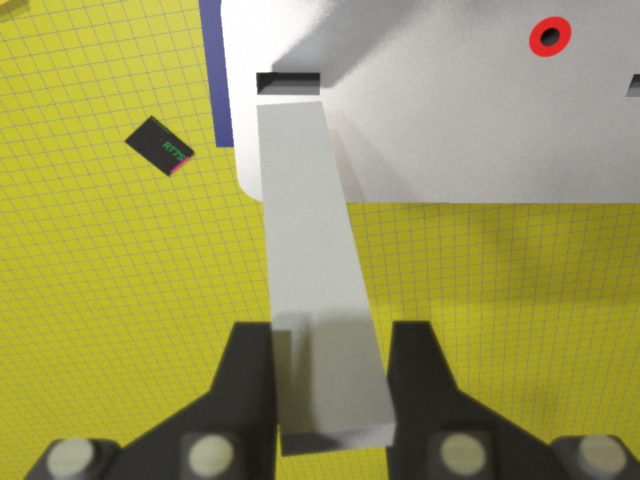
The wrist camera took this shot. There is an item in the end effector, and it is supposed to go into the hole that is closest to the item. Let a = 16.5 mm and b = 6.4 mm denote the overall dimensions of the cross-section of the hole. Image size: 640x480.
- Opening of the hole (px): [288, 84]
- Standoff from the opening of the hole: 11.2 mm

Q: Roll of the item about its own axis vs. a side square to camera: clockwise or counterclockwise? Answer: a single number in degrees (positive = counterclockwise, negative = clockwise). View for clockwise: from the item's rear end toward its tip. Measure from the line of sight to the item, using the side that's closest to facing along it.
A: -6

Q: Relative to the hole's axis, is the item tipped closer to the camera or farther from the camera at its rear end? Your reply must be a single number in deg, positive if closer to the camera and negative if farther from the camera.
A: -2

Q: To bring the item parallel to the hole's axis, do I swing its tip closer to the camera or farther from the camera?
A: Farther

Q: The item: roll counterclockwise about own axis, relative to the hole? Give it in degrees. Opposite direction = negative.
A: 0
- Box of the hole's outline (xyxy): [255, 72, 320, 95]
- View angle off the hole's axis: 26°

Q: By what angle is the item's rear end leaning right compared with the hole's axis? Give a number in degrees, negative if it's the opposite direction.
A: 6
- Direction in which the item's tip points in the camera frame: [-0.11, -0.67, 0.73]
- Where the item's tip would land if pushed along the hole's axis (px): [290, 92]

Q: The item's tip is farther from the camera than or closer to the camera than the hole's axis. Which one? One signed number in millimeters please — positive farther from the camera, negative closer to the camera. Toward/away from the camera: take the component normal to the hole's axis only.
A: 2.2

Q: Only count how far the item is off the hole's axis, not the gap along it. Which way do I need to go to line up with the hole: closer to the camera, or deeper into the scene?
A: Closer to the camera.
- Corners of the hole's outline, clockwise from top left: [255, 72], [320, 72], [320, 95], [256, 95]
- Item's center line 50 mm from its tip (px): [310, 253]

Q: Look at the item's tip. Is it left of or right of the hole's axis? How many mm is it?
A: Right, 0.8 mm

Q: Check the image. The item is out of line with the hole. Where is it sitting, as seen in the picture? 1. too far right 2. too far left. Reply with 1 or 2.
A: 1
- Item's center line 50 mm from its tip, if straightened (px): [280, 247]
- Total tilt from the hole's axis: 7°
